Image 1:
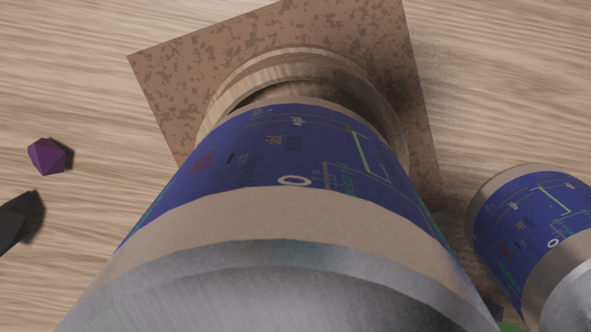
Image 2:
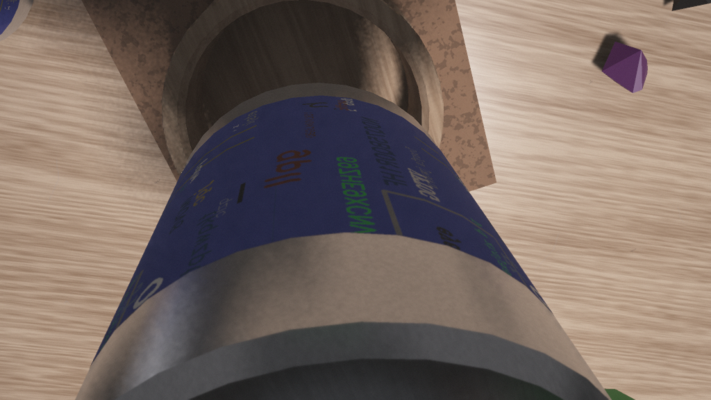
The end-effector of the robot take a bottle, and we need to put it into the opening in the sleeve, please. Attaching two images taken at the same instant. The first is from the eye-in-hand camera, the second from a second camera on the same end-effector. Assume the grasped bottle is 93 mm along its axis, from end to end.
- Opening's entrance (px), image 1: (301, 172)
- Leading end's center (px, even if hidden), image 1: (293, 202)
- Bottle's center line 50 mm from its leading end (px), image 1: (287, 312)
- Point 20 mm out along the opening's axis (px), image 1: (302, 194)
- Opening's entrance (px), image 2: (305, 127)
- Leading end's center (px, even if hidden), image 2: (318, 214)
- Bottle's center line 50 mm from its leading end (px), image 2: (331, 364)
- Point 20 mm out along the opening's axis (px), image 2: (304, 148)
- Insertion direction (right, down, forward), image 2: [-0.07, -0.42, 0.90]
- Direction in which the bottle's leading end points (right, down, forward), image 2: [-0.10, -0.45, 0.89]
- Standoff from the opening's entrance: 43.4 mm
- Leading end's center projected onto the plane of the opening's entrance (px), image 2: (317, 153)
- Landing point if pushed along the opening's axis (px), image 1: (292, 152)

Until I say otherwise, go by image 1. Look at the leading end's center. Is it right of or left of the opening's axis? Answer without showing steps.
Left

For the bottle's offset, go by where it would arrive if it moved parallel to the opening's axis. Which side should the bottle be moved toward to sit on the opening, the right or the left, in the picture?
right

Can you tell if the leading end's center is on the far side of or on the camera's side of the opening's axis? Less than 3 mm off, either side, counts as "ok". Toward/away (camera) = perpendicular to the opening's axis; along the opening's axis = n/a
Camera's side

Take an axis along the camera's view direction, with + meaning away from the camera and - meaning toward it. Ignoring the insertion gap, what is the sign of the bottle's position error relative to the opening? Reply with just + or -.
-

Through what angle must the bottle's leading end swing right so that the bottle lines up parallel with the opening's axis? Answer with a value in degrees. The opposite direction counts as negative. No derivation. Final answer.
-2

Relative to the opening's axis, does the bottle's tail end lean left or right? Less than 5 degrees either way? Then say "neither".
neither

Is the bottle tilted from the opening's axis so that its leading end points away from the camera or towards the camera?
Away
